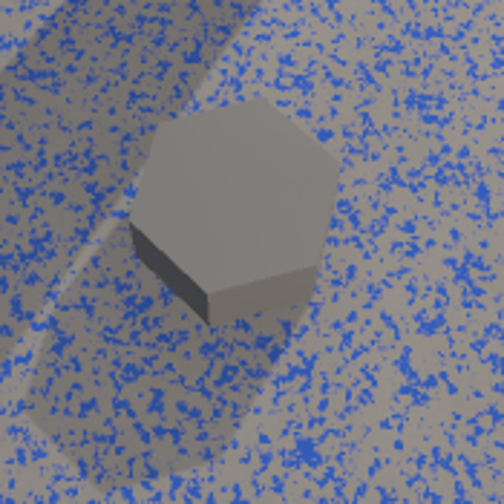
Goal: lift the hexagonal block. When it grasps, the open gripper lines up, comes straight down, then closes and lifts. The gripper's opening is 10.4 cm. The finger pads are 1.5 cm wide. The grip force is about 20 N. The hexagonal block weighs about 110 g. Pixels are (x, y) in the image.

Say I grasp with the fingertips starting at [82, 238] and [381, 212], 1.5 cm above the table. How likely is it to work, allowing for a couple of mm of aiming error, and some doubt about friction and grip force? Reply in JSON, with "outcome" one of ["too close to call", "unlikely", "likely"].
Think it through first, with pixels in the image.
Way in: clear.
The fingers overlap it by 1.9 cm from their tips.
Width at the pads: 7.1 cm
Once gripped, the pads press on it about 10° from head-on.
Weight: about 110 g
Center of mass: [236, 211], 0.5 cm horizontally from the middle of where it's gripped
The pads can hold that.
Answer: {"outcome": "likely"}
